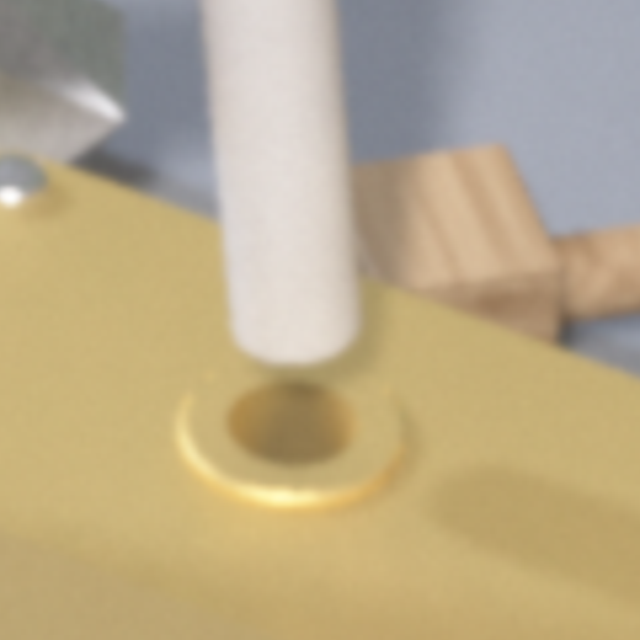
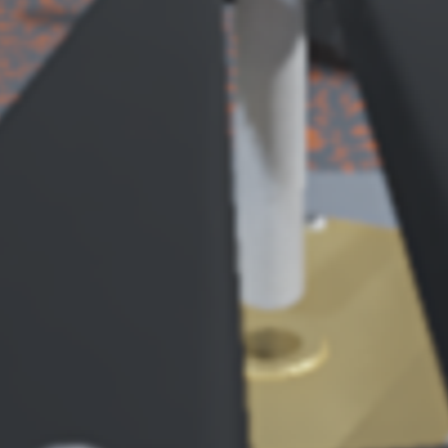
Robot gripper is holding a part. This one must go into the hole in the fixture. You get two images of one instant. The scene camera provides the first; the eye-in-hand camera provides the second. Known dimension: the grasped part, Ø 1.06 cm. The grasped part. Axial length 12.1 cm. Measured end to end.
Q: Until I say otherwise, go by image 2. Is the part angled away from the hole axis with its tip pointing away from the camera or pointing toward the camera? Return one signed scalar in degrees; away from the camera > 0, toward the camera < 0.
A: 6

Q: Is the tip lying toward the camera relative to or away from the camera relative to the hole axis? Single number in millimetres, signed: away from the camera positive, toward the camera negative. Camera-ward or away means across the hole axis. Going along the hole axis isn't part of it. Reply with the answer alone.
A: -0.1
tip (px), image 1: (297,321)
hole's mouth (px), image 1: (292,423)
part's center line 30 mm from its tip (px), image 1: (270,26)
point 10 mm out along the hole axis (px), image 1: (297,329)
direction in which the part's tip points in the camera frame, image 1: [0.12, 0.69, 0.71]
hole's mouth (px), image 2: (269,343)
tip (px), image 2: (269,290)
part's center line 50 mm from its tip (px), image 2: (269,22)
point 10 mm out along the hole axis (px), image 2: (268,294)
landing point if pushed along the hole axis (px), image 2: (269,344)
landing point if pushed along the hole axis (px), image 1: (291,424)
